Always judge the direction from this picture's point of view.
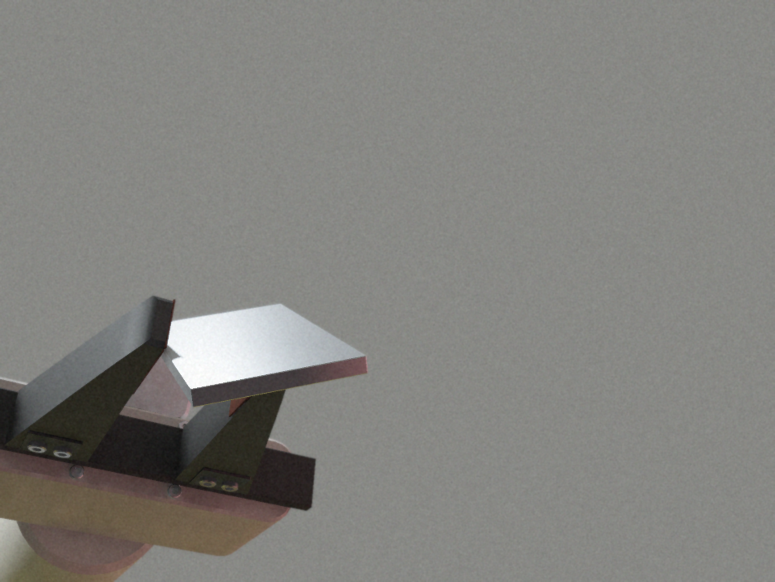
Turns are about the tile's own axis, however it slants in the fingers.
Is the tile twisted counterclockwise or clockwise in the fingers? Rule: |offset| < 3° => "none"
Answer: counterclockwise
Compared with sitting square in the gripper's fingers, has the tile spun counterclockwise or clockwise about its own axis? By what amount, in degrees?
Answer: counterclockwise, 24.9°
